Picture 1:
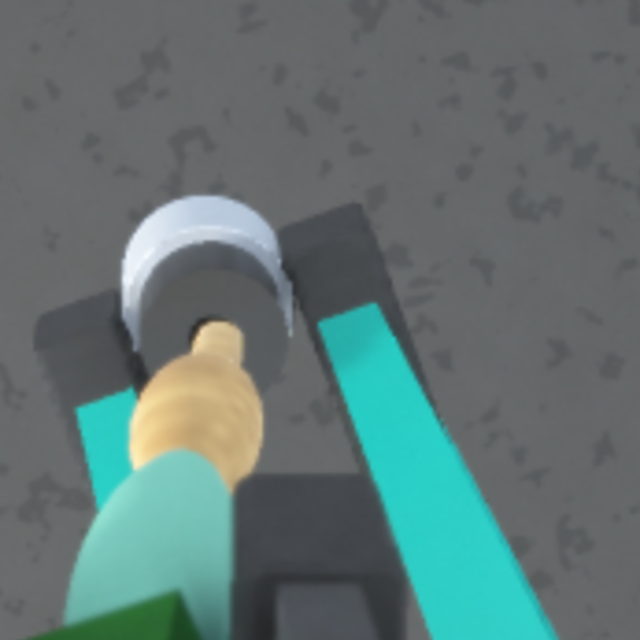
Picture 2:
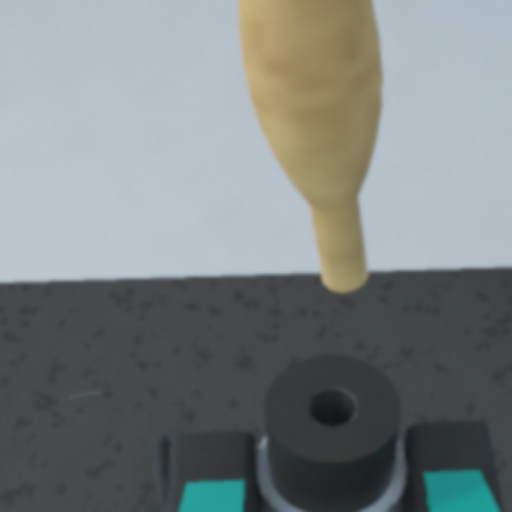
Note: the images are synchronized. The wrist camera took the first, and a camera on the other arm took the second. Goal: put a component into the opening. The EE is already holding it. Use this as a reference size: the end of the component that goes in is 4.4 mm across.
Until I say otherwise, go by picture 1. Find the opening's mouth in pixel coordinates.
[214, 340]
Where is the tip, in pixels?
[220, 343]
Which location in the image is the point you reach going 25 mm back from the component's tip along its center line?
[192, 445]
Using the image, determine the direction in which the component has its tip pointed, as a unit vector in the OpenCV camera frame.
[0.14, -0.28, 0.95]
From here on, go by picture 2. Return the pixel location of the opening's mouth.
[332, 406]
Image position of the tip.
[345, 276]
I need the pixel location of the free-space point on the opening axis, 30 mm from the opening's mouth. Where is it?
[336, 168]
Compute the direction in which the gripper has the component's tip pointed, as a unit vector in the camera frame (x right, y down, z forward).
[0.15, 0.55, 0.82]
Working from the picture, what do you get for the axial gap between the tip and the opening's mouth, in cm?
1.45 cm
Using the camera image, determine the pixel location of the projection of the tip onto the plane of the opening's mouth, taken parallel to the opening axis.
[342, 376]
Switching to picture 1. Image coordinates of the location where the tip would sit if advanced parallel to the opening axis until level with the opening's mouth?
[212, 298]
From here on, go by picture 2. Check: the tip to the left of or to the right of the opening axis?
right
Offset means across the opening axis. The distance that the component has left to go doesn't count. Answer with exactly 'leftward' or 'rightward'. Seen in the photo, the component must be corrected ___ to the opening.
leftward
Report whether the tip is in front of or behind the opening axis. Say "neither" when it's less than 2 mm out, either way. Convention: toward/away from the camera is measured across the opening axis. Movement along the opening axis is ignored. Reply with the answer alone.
behind
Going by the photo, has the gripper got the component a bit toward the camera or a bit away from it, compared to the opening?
A bit away from the camera, 4.2 mm.
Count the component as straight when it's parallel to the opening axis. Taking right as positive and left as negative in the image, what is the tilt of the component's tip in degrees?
8°
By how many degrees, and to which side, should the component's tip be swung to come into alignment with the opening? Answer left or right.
8 degrees, left
